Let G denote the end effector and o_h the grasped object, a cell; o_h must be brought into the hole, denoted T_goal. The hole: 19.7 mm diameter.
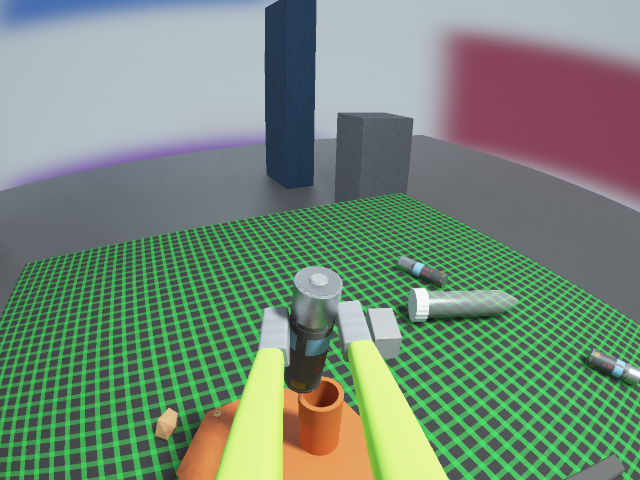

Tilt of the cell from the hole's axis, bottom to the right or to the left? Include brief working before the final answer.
Bottom at (302, 378)
50 mm back along its center line: (314, 309)
If it were straight, that would be at (301, 298)
The difference has a component of 13.3 px to the right
At about 2.48 px/mm, that's 13.3 / 2.48 = 5.4 mm
Its rear end leans asin(5.4 / 50) = 6° that way, so its bottom points to the left
Final answer: left
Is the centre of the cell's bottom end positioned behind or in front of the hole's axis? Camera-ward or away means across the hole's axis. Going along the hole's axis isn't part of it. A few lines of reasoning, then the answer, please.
Bottom at (302, 378), hole at (321, 393)
Gap along the axis ≈ 20.5 mm
Pushed straight in, it lands at (302, 402)
Its miss has a component of 9.6 px toward the viewer
Scale that way ≈ 1.41 px/mm
Offset = 9.6 / 1.41 = 6.8 mm
Final answer: in front
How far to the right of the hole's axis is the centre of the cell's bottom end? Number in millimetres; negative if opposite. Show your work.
Bottom at (302, 378), hole at (321, 393)
Gap along the axis ≈ 20.5 mm
Pushed straight in, it lands at (302, 402)
Its miss has a component of 18.2 px to the left
Scale that way ≈ 1.84 px/mm
Offset = 18.2 / 1.84 = 9.9 mm
Final answer: -9.9
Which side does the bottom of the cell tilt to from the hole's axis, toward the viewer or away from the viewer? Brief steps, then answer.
If it were straight, the cell would be seen about 41° from end-on
It's seen about 34° from end-on
Its rear end leans 41 - 34 = 7° toward the viewer, so its bottom points away from the viewer
Final answer: away
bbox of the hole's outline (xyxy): [303, 380, 338, 407]
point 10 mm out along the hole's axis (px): (321, 381)
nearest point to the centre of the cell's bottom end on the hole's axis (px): (321, 369)
